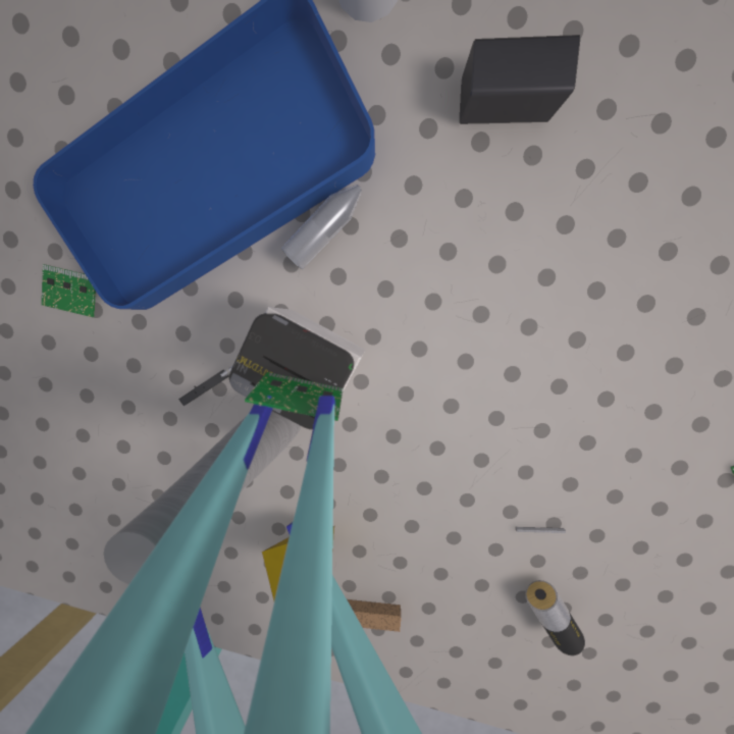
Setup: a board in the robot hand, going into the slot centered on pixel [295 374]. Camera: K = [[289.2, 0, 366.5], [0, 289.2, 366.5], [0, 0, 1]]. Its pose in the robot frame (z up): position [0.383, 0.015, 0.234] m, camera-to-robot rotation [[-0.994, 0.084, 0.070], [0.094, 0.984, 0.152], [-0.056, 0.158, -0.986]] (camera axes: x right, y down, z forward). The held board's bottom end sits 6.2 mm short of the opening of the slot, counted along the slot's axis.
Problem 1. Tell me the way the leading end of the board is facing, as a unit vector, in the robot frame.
[0.04, -0.21, -0.98]
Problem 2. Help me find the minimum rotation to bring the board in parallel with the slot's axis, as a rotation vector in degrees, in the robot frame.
[12, 3, 0]
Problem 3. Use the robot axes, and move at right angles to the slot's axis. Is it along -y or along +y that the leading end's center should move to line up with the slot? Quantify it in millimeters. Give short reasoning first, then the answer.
Move right ≈ -7.5 mm, along [-1.00, 0.09, 0.00]
Move down in the image ≈ -3.0 mm, along [0.09, 1.00, 0.00]
y: -7.5 × 0.09 + -3.0 × 1.0 = -3.7 mm
=> -y, 3.7 mm
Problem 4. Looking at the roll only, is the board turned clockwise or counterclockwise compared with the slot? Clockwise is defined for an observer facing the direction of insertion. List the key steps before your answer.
Across its leading end, its midline runs from (267, 373) to (342, 389)
Matched to the slot, that would run from (270, 365) to (339, 397)
So it's rolled about 14° counterclockwise
=> counterclockwise
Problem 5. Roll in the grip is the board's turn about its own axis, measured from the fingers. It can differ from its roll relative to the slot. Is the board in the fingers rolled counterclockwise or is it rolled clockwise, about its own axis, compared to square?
clockwise
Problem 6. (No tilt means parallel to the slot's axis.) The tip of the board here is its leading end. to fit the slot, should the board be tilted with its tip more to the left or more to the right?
right
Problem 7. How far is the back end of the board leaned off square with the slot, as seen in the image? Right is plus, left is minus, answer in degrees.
4°
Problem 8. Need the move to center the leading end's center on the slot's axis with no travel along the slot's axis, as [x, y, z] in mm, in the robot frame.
[7.2, -3.7, 0.0]
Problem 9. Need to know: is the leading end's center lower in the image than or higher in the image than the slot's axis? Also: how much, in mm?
lower, 3.0 mm
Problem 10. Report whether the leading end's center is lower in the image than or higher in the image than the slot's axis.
lower
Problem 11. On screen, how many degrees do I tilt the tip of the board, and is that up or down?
12°, down
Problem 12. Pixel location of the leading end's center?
(305, 381)
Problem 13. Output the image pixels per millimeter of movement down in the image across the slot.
1.6
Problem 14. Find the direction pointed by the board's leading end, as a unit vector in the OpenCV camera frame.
[-0.01, -0.36, 0.93]
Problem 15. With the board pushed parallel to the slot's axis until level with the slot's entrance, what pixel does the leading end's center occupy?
(308, 379)
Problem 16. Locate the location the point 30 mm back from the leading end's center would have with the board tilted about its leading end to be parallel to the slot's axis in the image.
(289, 394)
